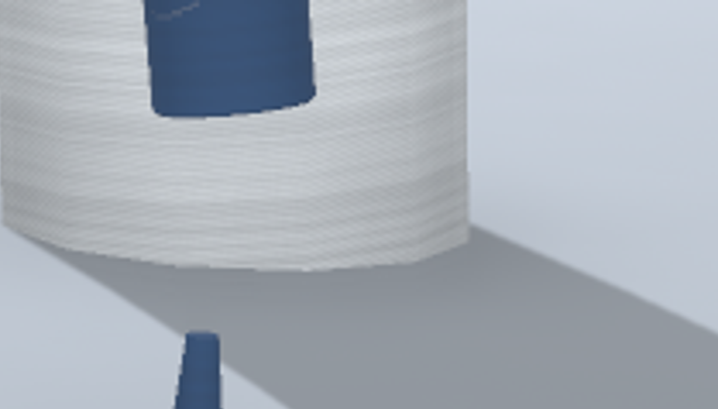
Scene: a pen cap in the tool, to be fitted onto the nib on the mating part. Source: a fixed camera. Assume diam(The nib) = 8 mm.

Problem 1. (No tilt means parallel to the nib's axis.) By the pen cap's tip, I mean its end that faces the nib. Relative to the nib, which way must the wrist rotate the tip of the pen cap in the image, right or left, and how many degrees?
Left, 8.0 degrees
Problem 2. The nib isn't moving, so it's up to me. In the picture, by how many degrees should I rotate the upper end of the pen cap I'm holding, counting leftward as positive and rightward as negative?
-8.0°
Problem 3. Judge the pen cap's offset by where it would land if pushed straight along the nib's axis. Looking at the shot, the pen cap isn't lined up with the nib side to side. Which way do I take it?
Left
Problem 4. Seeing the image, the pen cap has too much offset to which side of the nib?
The right
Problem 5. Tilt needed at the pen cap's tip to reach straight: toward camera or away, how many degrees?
Away, 3.5°
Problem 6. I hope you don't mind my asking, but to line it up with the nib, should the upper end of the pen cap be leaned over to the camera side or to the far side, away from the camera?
Camera side
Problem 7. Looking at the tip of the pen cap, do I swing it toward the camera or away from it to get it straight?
Away
